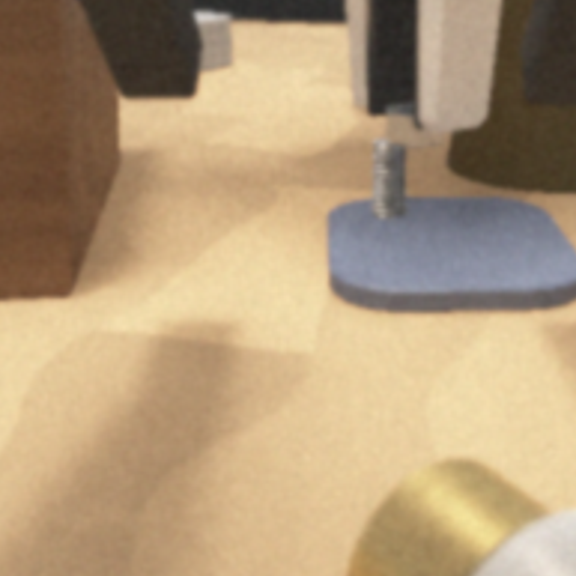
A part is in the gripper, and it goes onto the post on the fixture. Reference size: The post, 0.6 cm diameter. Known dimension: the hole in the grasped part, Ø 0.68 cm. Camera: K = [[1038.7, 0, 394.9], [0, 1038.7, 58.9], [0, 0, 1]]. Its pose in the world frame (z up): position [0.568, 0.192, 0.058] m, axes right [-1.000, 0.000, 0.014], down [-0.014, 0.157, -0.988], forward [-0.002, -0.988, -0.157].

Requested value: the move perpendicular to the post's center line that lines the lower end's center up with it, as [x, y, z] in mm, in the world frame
[4.1, 0.2, 0.0]
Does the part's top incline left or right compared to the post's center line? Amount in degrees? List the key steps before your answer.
Lower end at (414, 140)
10 mm back along its center line: (416, 82)
If it were straight, that would be at (415, 81)
The difference has a component of 1.3 px right
At about 5.97 px/mm, that's 1.3 / 5.97 = 0.2 mm
Its top leans asin(0.2 / 10) = 1° that way, so its lower end points left
Final answer: 1° right
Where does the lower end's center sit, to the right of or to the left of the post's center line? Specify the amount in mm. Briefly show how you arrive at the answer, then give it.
Lower end at (414, 140), post at (390, 141)
Gap along the axis ≈ 0.3 mm
Pushed straight on, it lands at (414, 141)
Its miss has a component of 24.1 px right
Scale that way ≈ 5.91 px/mm
Offset = 24.1 / 5.91 = 4.1 mm
Final answer: 4.1 mm right
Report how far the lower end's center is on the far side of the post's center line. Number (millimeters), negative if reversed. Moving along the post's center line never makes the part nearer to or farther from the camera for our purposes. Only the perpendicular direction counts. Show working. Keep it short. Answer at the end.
Lower end at (414, 140), post at (390, 141)
Gap along the axis ≈ 0.3 mm
Pushed straight on, it lands at (414, 141)
Its miss has a component of 0.4 px to the far side
Scale that way ≈ 1.39 px/mm
Offset = 0.4 / 1.39 = 0.3 mm
Final answer: 0.3
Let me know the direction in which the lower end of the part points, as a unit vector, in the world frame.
[0.02, -0.02, -1.00]
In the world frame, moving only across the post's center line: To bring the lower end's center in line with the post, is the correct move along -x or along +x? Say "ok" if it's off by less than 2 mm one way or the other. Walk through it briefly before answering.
Move right ≈ -4.1 mm, along [-1.00, 0.01, 0.00]
Move to the far side ≈ -0.3 mm, along [-0.01, -1.00, 0.00]
x: -4.1 × -1.0 + -0.3 × -0.01 = 4.1 mm
Final answer: +x
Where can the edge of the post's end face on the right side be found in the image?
(407, 142)
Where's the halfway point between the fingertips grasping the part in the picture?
(417, 119)
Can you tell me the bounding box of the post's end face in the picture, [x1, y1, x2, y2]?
[373, 137, 407, 145]
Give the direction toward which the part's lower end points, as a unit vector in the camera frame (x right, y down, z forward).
[-0.04, 0.98, 0.18]
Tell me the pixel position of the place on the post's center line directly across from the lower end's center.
(390, 140)
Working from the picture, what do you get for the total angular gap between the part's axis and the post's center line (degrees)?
2
